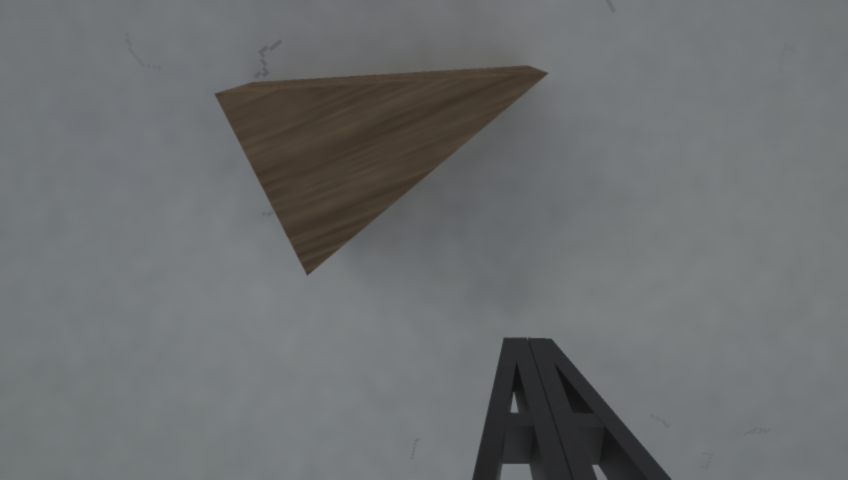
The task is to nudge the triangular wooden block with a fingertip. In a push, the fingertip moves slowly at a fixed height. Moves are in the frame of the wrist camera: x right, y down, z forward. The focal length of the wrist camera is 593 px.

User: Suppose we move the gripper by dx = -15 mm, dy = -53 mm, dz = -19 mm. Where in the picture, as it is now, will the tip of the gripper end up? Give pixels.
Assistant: (450, 23)

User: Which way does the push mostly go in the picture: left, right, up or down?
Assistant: up

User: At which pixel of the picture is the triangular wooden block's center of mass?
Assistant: (361, 140)

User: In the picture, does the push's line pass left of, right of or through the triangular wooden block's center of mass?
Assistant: Right of it

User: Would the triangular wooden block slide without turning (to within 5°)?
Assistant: No

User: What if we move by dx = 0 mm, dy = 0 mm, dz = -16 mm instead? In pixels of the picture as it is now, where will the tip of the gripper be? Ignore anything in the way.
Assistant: (544, 370)

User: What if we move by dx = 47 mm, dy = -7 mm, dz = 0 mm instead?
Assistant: (786, 314)
